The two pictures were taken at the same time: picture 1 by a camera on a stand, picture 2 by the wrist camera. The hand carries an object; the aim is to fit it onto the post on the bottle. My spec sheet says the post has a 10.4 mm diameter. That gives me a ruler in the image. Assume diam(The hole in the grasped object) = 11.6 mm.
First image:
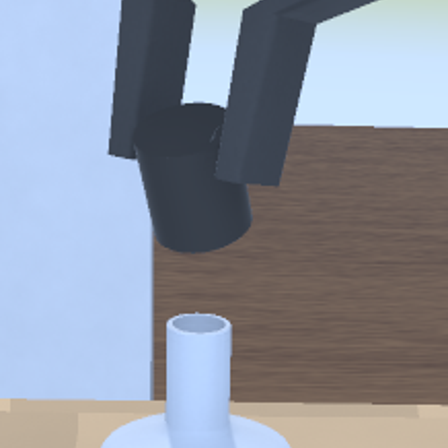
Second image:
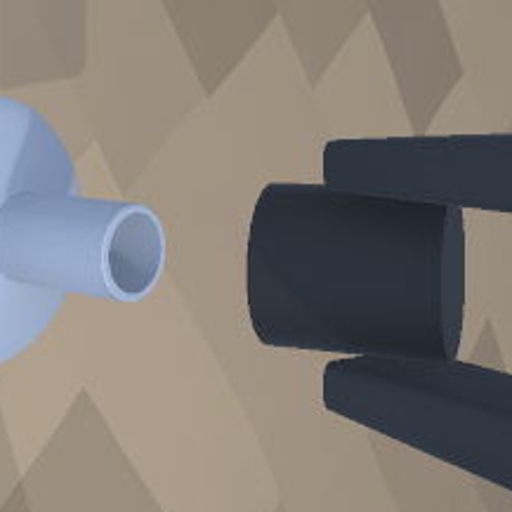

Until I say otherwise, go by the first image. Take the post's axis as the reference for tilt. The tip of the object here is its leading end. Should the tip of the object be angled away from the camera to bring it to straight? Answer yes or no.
no
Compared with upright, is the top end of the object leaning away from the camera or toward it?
toward
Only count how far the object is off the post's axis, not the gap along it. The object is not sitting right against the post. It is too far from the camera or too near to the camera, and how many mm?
Too near to the camera, by 0.8 mm.
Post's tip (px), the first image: (199, 323)
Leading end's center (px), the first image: (203, 225)
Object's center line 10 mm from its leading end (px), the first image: (192, 170)
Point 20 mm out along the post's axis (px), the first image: (201, 201)
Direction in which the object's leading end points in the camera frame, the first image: [0.14, 0.73, 0.67]
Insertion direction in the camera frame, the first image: [-0.04, 0.90, 0.44]
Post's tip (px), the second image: (135, 253)
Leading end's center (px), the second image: (268, 263)
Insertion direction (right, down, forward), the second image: [-0.69, 0.00, 0.72]
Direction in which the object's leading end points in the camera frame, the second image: [-0.89, 0.00, 0.46]
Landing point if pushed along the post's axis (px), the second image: (137, 244)
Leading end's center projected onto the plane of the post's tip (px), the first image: (202, 325)
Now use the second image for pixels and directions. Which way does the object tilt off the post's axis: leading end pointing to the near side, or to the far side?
Near side
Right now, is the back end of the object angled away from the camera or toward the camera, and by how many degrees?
Away from the camera, 19 degrees
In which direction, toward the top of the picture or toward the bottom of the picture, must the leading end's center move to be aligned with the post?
Down
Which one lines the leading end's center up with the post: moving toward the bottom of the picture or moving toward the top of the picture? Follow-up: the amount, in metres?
0.0009 m down
